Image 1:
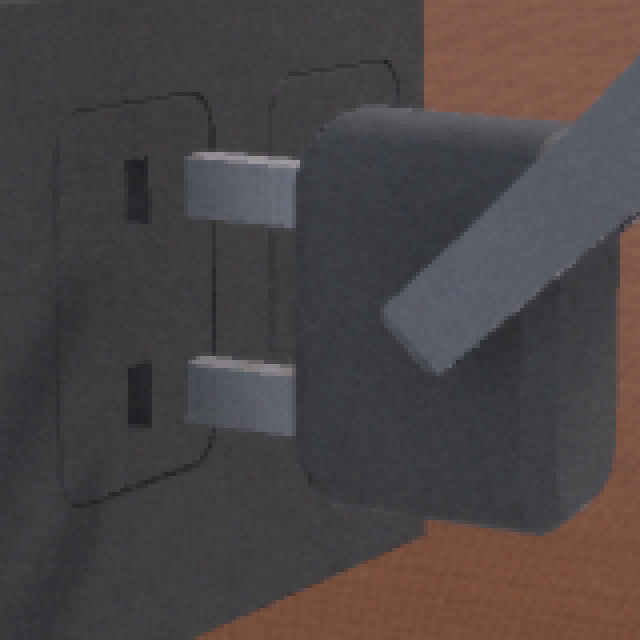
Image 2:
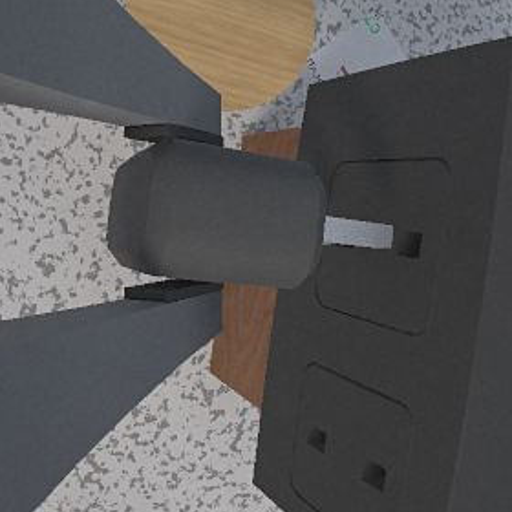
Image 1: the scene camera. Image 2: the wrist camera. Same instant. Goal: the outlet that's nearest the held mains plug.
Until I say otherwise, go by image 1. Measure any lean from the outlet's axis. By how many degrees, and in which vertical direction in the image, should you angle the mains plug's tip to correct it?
2° down
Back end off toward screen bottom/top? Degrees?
Toward screen bottom, 2°
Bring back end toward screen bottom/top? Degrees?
Toward screen top, 2°
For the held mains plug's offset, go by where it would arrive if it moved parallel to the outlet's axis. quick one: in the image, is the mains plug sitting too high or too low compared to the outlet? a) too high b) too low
a
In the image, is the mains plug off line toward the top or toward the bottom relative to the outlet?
Toward the top
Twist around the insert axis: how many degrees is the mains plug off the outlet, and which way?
4°, counterclockwise
